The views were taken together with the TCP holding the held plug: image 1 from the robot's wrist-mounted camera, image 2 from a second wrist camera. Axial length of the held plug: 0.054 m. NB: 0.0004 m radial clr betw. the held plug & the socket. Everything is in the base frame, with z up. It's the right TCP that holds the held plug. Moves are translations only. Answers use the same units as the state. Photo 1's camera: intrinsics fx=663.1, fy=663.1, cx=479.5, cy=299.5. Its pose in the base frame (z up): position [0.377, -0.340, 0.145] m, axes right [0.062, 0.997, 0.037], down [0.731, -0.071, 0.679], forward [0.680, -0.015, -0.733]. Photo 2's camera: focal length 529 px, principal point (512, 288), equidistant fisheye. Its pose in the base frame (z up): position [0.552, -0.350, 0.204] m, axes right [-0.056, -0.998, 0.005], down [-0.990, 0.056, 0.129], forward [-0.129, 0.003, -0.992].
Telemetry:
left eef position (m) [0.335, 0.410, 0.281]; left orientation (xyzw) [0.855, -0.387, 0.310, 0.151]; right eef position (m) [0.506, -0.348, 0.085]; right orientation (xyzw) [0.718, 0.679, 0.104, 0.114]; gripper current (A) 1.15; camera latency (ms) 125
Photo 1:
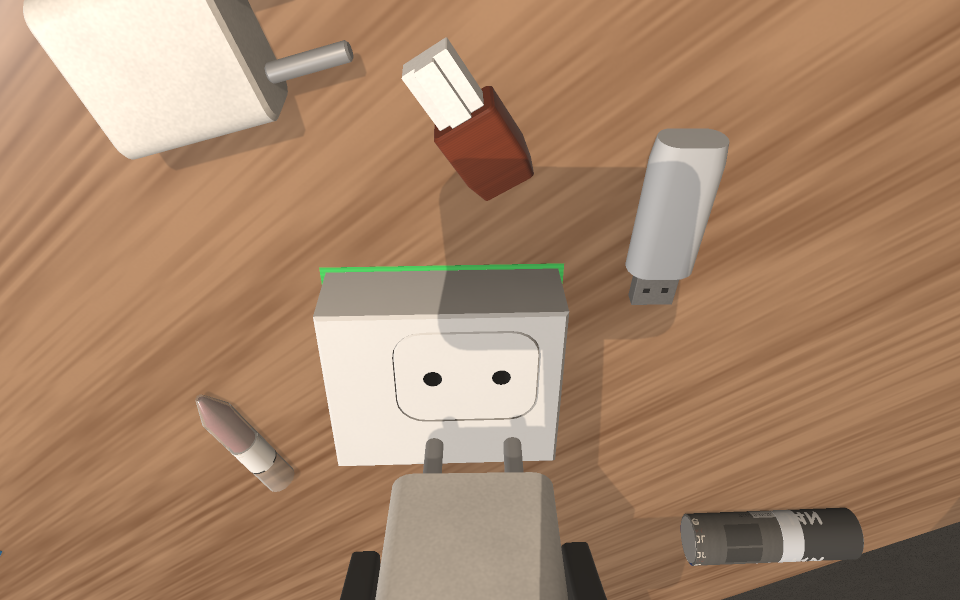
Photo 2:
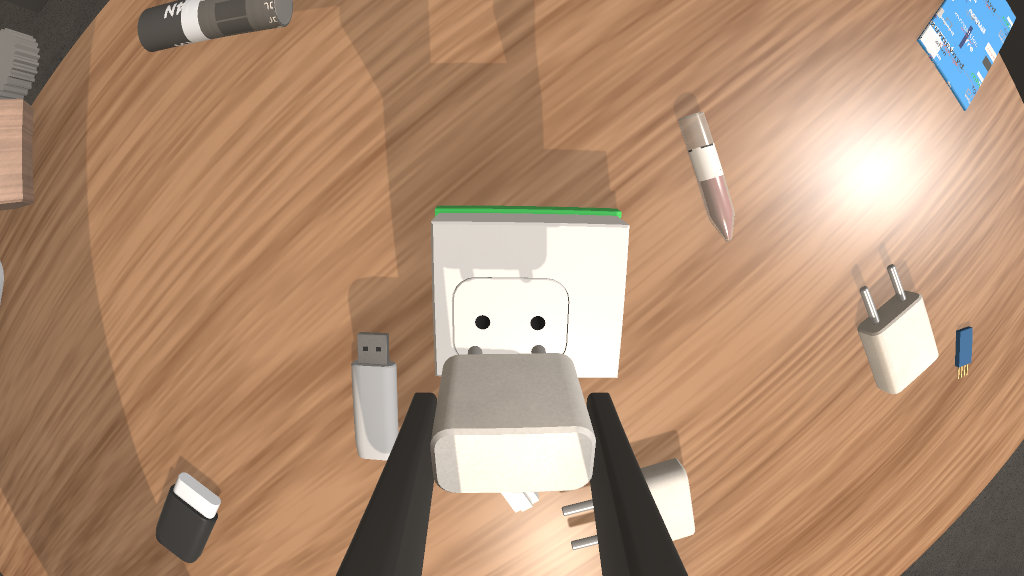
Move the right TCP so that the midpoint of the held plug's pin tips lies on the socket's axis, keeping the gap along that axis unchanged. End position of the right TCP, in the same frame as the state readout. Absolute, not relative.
[0.506, -0.349, 0.085]
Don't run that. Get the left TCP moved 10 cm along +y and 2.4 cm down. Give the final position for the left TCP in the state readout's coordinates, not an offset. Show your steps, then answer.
Now at [0.335, 0.410, 0.281]
Move by [0.000, 0.100, -0.024]
x: 0.335 + 0.000 = 0.335
y: 0.410 + 0.100 = 0.510
z: 0.281 - 0.024 = 0.257
Final answer: [0.335, 0.510, 0.257]
